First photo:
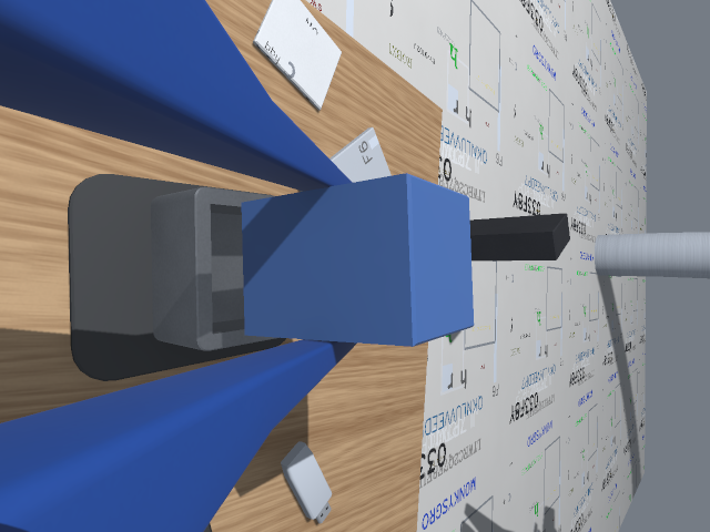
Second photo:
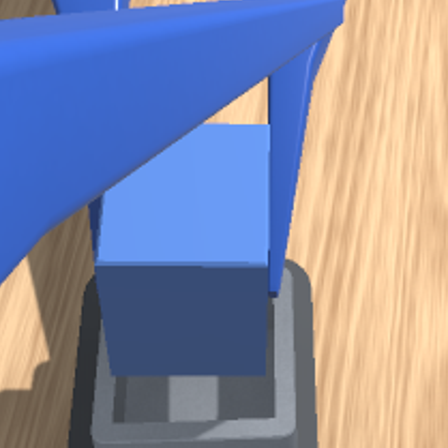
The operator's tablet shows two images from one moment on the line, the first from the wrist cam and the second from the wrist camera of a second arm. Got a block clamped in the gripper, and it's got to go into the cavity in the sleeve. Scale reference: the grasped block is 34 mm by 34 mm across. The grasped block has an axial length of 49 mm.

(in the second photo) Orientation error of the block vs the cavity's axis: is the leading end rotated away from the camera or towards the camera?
Away
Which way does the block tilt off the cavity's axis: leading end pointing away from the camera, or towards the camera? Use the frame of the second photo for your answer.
Away
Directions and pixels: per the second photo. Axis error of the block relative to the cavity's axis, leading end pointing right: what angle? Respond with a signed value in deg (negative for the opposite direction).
-1
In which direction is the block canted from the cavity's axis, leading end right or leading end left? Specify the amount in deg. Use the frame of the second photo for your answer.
1° left
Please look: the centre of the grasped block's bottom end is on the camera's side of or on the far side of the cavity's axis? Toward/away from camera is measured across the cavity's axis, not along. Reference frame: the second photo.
Far side
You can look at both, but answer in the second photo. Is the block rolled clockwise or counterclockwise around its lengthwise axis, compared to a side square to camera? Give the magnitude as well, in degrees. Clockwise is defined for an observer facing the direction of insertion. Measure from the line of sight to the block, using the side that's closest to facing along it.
5° clockwise
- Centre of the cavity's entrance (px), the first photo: (263, 267)
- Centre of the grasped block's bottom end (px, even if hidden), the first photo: (287, 268)
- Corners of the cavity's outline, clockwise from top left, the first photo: (210, 203), (305, 213), (307, 319), (212, 334)
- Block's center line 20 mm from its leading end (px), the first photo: (343, 265)
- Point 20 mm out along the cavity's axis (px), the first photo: (308, 267)
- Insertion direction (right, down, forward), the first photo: [-0.77, 0.00, 0.64]
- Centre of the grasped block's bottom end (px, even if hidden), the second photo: (192, 307)
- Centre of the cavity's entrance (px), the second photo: (196, 349)
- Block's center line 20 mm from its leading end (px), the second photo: (189, 262)
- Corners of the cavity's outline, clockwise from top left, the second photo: (122, 285), (273, 280), (275, 418), (111, 423)
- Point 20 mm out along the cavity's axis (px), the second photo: (190, 299)
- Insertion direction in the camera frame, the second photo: [0.01, 0.75, 0.66]
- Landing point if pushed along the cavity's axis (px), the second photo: (195, 340)
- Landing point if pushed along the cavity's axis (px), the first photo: (257, 268)
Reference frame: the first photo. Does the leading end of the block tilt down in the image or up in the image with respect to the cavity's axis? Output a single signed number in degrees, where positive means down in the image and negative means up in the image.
+2
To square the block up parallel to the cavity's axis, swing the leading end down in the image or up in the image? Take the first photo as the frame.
Up
